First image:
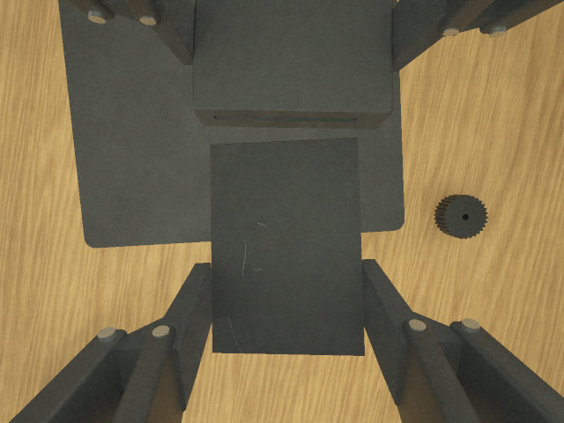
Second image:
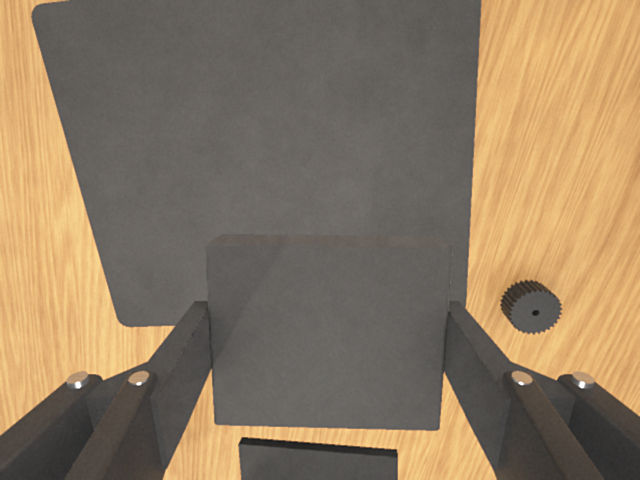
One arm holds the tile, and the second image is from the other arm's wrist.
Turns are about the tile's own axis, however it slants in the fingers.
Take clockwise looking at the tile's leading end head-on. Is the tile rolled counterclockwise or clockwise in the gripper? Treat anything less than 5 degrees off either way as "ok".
clockwise
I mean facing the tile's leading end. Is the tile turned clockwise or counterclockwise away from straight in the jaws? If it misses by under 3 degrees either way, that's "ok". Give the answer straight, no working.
clockwise
